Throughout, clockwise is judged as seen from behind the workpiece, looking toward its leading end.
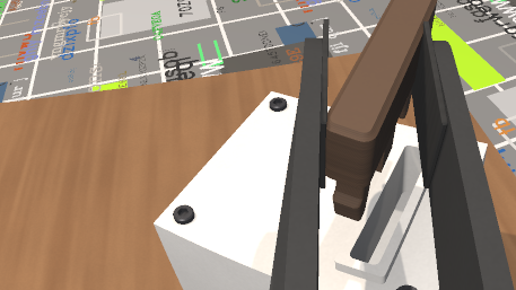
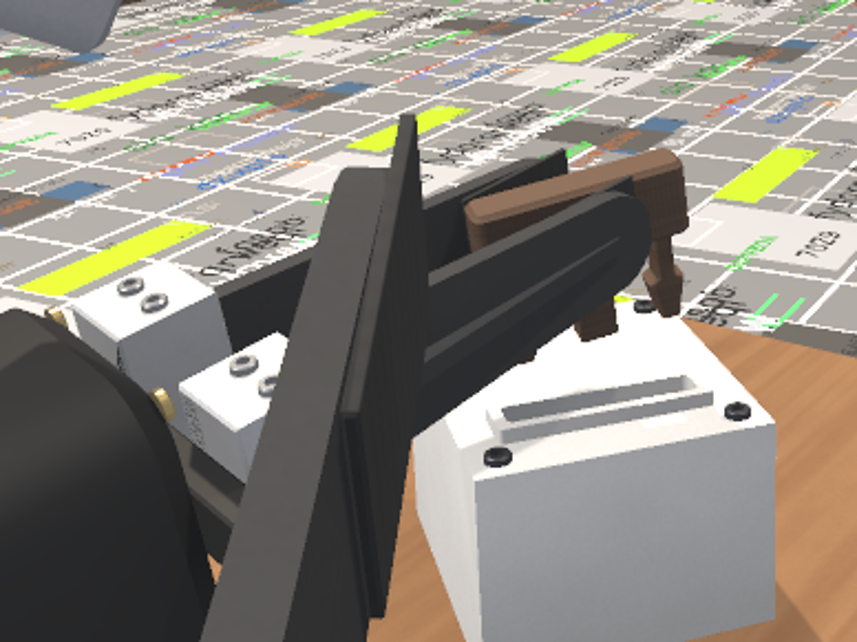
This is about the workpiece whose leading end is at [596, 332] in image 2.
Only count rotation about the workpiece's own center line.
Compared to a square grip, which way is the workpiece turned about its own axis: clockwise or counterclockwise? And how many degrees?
23° clockwise
